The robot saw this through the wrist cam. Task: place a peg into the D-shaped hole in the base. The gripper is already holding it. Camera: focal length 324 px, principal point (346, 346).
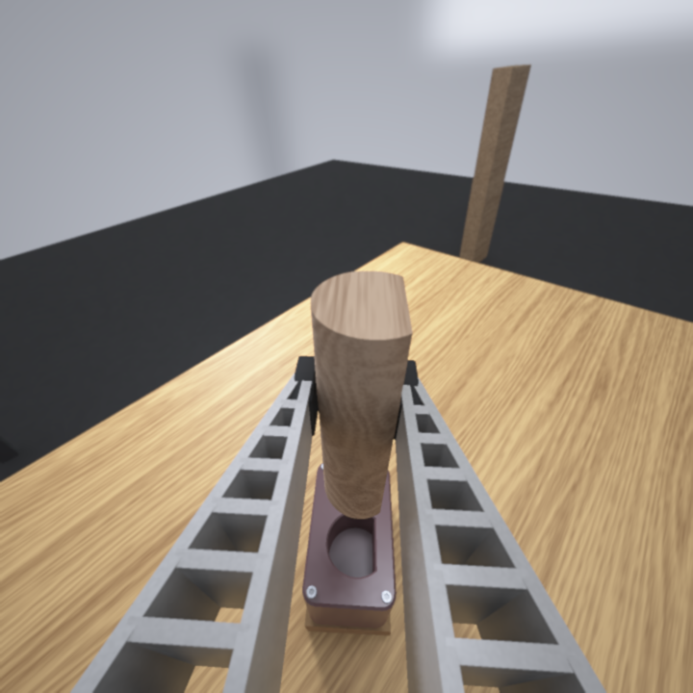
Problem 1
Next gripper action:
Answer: It's lined up and straight, so slide it straight in.

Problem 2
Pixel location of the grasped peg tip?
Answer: (359, 481)

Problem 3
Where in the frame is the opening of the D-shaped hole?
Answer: (356, 542)

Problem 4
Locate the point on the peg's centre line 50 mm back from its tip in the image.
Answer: (364, 410)

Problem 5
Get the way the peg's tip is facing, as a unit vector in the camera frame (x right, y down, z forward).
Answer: [-0.01, 0.75, 0.66]

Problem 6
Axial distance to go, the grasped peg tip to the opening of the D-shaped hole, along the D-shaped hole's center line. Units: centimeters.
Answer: 7.39 cm

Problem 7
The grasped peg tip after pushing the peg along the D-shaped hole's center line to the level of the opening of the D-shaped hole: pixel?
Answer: (355, 542)
